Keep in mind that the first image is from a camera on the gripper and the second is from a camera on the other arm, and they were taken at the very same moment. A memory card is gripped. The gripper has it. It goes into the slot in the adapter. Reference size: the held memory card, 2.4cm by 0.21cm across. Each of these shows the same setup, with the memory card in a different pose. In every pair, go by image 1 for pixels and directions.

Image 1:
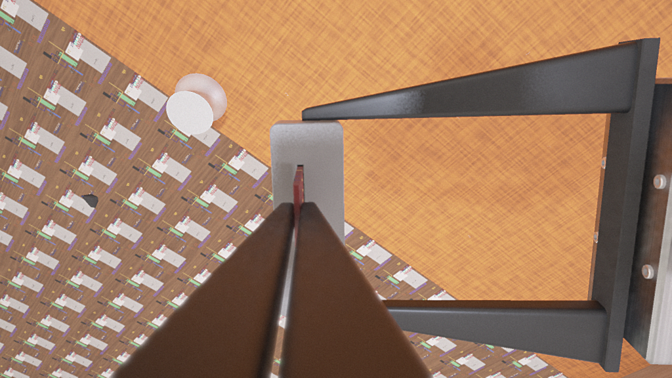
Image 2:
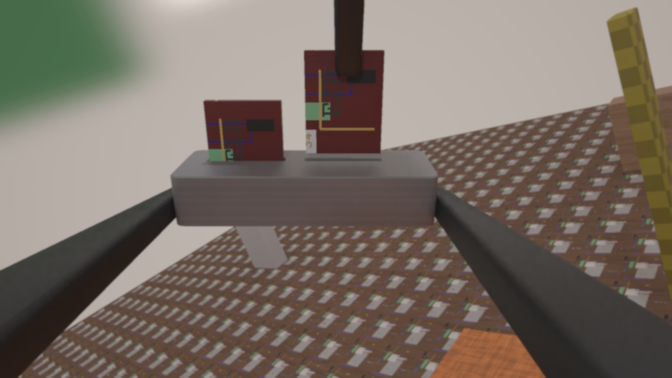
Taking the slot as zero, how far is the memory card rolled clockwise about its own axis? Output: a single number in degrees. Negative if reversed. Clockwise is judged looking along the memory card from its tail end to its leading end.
0
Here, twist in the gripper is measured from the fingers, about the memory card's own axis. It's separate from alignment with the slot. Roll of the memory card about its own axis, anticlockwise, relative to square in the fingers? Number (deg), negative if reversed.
0
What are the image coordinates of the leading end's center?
(301, 197)

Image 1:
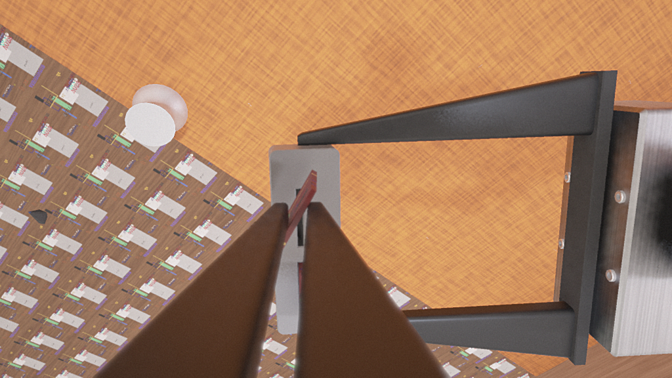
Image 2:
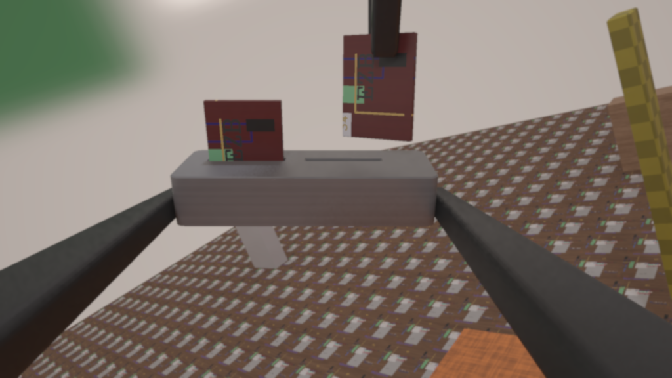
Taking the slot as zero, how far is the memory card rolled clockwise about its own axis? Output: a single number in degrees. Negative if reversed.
+31
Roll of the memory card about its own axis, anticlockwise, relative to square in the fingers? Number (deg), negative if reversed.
-31
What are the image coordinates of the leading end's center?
(299, 197)

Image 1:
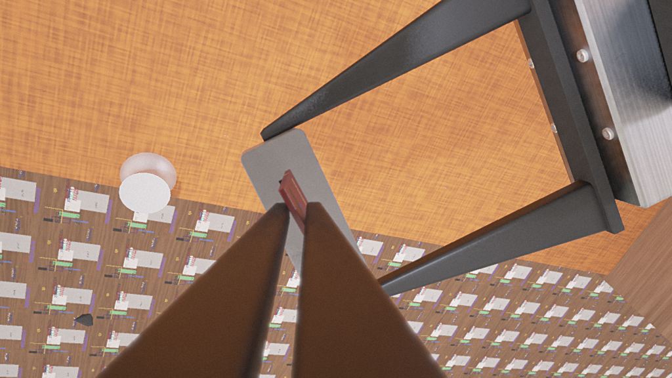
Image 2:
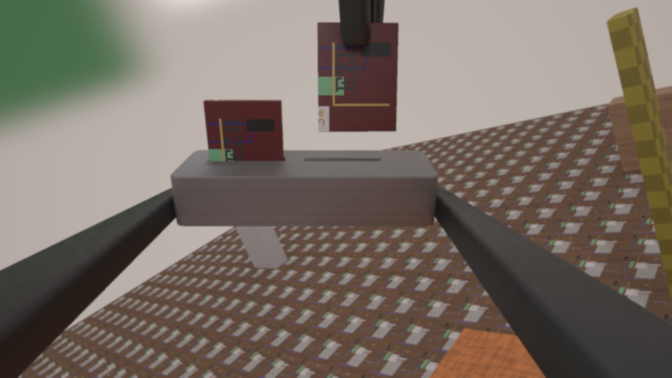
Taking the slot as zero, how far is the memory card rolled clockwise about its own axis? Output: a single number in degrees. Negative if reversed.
-3
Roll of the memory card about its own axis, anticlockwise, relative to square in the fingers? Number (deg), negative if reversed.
+26
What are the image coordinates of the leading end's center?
(302, 197)

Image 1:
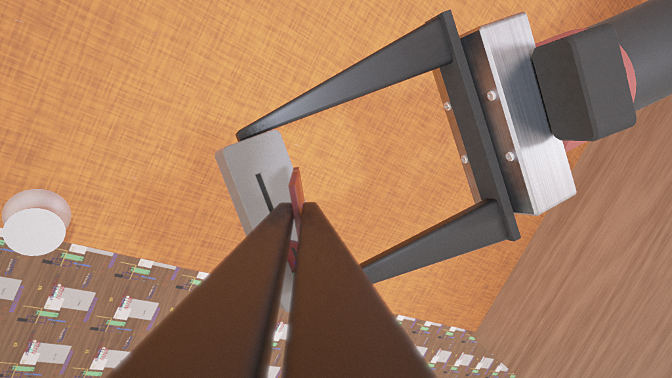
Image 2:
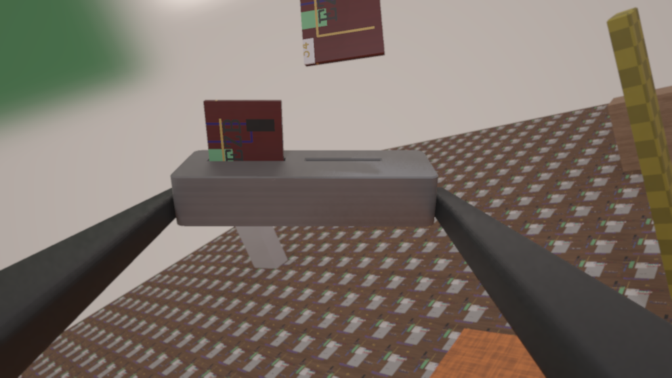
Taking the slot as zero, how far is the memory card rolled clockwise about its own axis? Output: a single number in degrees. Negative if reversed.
+10
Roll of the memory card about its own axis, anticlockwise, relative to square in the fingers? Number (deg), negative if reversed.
+8
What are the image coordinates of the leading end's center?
(301, 197)

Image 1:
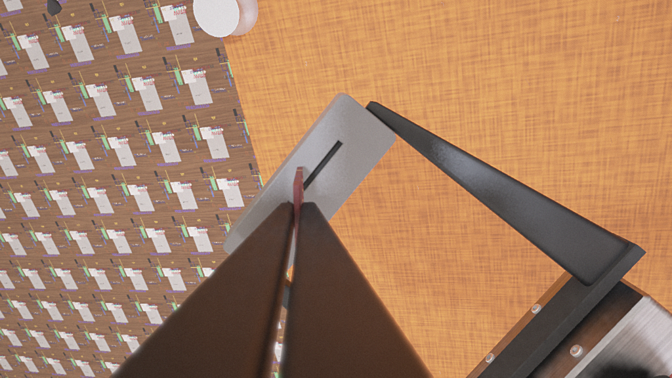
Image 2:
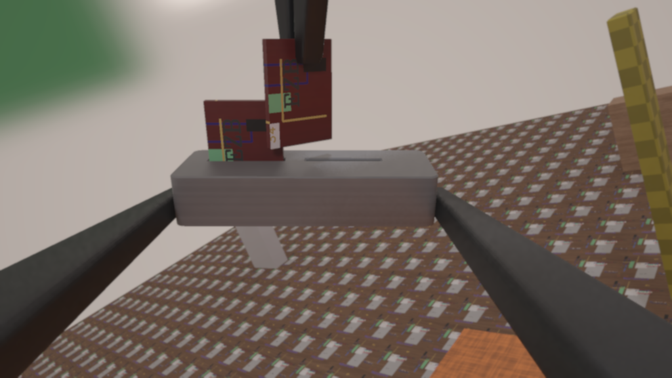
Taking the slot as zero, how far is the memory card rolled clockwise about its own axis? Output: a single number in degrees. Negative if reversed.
-40
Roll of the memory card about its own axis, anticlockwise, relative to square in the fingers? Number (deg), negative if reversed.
0
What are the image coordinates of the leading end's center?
(301, 197)

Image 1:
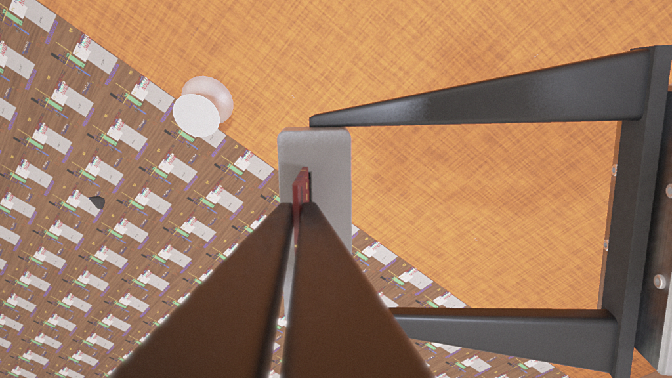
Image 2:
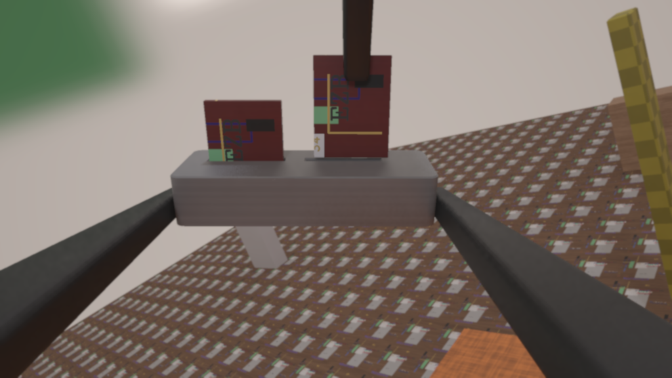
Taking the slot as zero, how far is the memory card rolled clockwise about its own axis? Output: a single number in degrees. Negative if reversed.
0
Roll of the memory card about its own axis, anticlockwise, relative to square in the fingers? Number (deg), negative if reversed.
0
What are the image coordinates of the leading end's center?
(306, 197)
